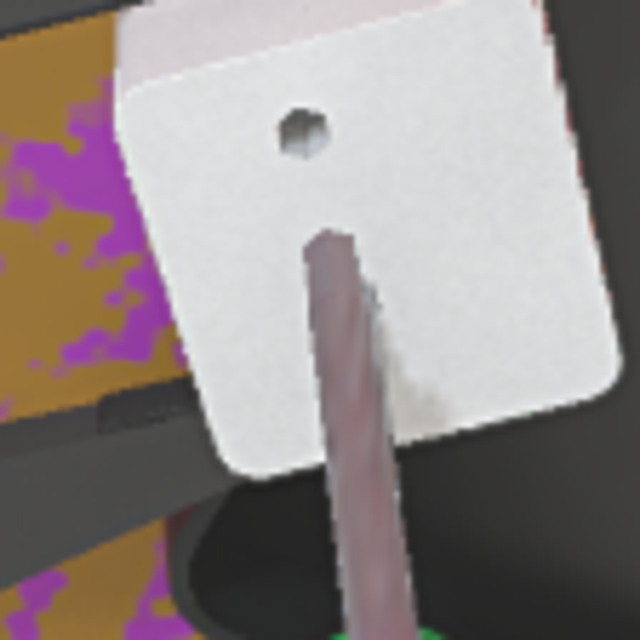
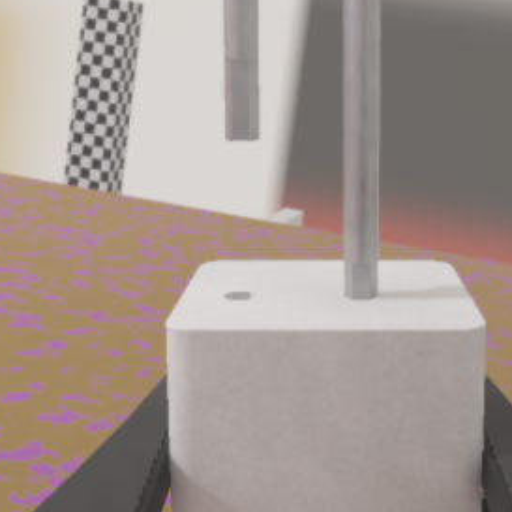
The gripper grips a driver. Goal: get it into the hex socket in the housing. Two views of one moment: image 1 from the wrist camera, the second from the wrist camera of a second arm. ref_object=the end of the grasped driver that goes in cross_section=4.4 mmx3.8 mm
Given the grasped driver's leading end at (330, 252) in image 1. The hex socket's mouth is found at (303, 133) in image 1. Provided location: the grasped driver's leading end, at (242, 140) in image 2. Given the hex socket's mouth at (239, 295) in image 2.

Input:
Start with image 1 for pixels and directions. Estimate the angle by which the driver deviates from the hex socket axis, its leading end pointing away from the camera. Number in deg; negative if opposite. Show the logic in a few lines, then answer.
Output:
If it were straight, the driver would be seen about 28° from end-on
It's seen about 27° from end-on
Its rear end leans 28 - 27 = 1° toward the camera, so its leading end points away from the camera
Answer: 1
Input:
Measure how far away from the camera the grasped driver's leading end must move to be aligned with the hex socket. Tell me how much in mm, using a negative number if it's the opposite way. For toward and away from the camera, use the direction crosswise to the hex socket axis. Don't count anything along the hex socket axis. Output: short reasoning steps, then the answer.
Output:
Image 1: leading end at (330, 252), hex socket at (303, 133)
Image 2: leading end at (242, 140), hex socket at (239, 295)
Let g be the gap along the axis, d the offset away from image 1's camera, and s the offset to the right in image 1
s ≈ 1.4 mm
In image 1 it looks 8.7 mm out along the axis: 0.43 g + 0.9 d - 0.01 s = 8.7
In image 2 it looks 19.3 mm out along the axis: 0.97 g - 0.07 d + 0.25 s = 19.3
Solving: g = 19.6 mm, d = 0.3 mm
Answer: -0.3
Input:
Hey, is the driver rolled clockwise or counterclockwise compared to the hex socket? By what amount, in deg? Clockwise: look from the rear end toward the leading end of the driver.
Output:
clockwise, 1°
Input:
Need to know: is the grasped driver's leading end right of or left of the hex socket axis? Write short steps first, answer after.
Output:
Leading end at (330, 252), hex socket at (303, 133)
Gap along the axis ≈ 19.7 mm
Pushed straight in, it lands at (321, 134)
Its miss has a component of 17.7 px right
Scale that way ≈ 12.85 px/mm
Offset = 17.7 / 12.85 = 1.4 mm
Answer: right
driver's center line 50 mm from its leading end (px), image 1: (382, 627)
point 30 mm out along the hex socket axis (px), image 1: (316, 319)
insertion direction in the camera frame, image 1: [0.00, -0.57, 0.82]
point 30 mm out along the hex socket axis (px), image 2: (236, 57)
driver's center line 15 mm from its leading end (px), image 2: (241, 19)
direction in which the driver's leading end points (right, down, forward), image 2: [0.00, 0.99, 0.11]
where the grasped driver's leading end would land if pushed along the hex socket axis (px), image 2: (244, 292)
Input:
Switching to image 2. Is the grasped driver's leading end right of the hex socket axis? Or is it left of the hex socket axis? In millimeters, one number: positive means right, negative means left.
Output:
0.6
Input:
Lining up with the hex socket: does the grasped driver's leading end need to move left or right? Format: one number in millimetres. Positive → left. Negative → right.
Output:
0.6
